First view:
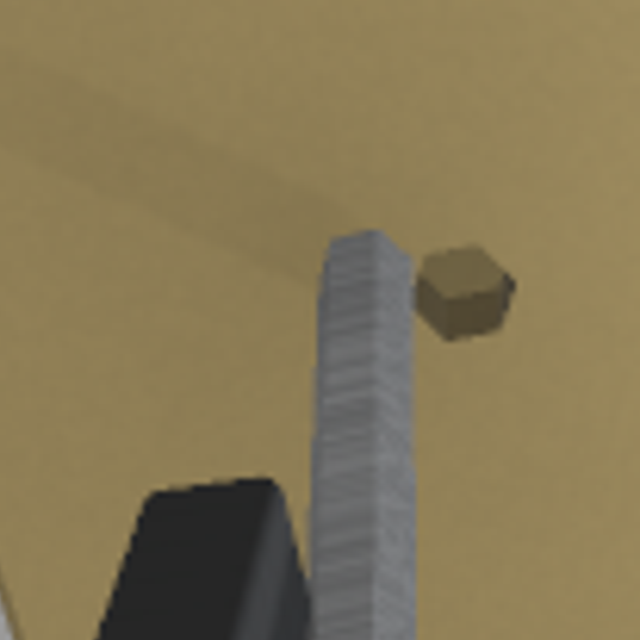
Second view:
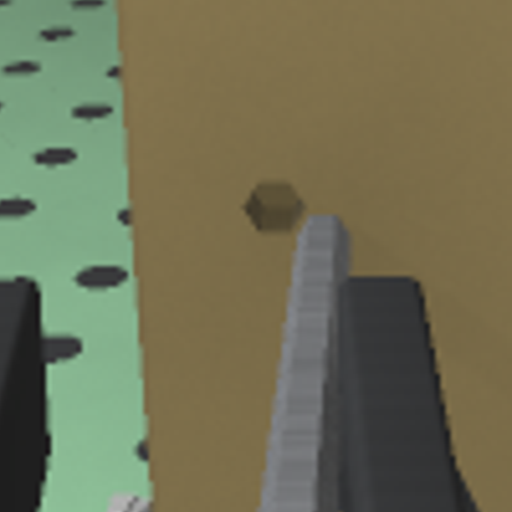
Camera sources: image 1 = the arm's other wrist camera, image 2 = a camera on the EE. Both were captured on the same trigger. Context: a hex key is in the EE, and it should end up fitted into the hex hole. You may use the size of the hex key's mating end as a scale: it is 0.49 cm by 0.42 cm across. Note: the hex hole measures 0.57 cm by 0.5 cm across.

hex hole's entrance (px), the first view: x=462, y=293
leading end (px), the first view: x=365, y=267
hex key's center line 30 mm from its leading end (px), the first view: x=360, y=600
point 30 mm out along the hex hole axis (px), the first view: x=465, y=567
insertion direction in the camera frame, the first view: [-0.07, -0.47, 0.88]
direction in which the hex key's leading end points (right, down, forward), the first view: [-0.08, -0.56, 0.83]
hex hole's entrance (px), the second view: x=274, y=207
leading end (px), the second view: x=324, y=235
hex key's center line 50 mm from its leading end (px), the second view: x=298, y=502
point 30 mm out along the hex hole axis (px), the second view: x=249, y=375
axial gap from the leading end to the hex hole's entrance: 0.3 mm
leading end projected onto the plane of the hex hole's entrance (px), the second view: x=324, y=234
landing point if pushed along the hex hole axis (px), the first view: x=365, y=264
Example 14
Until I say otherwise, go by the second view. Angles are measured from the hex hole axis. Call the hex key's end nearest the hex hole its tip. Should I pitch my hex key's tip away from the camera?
No.
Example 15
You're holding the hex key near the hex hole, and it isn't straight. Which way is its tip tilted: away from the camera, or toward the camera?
away
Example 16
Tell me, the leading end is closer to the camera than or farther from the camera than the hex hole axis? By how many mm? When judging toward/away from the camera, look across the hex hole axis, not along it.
farther, 2.0 mm
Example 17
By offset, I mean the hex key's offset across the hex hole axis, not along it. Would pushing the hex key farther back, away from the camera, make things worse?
Yes
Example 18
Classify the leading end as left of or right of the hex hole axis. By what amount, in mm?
right, 4.7 mm
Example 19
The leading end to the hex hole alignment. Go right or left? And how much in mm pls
left, 4.7 mm
